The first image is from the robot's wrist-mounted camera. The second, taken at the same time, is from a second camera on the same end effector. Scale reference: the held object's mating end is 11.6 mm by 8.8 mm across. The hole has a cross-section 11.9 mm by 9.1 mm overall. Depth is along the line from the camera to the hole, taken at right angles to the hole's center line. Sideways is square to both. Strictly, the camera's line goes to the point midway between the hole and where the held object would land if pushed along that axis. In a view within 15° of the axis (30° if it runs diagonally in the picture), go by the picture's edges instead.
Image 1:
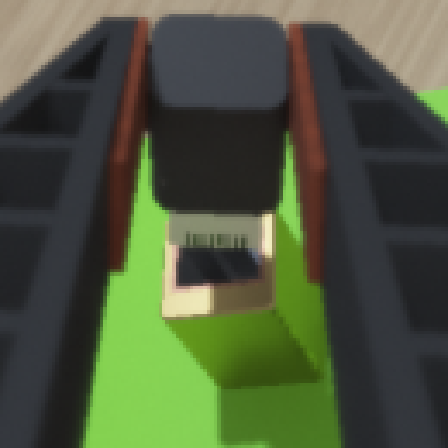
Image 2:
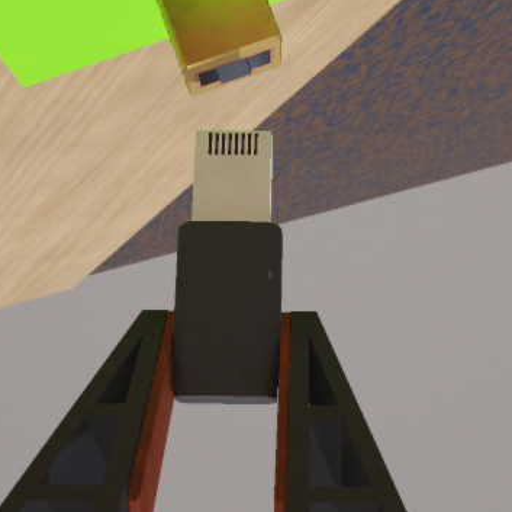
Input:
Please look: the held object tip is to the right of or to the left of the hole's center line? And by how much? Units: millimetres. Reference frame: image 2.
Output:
left, 3.8 mm

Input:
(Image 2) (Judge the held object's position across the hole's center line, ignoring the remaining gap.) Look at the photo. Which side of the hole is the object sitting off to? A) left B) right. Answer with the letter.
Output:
A

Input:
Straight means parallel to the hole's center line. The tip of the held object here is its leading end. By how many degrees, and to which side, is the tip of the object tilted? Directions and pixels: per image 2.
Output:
21° to the right

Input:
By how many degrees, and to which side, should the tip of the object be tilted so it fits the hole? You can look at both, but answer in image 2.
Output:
21° to the left

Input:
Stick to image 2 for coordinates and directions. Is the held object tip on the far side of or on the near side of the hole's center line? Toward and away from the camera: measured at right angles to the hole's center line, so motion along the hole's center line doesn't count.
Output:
near side

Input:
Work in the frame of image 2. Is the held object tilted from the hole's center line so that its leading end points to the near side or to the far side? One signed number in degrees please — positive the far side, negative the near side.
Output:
7

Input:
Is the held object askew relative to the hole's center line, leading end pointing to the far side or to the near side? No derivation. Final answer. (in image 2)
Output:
far side
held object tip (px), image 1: [216, 223]
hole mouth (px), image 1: [217, 259]
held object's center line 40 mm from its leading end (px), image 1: [218, 60]
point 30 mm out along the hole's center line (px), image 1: [130, 139]
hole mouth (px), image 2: [235, 68]
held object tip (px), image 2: [234, 136]
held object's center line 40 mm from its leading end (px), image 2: [226, 399]
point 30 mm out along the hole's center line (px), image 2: [300, 243]
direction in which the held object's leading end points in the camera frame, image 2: [0.01, -0.94, 0.33]
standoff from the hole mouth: 10.9 mm
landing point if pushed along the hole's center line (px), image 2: [211, 73]
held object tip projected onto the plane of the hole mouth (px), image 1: [245, 264]
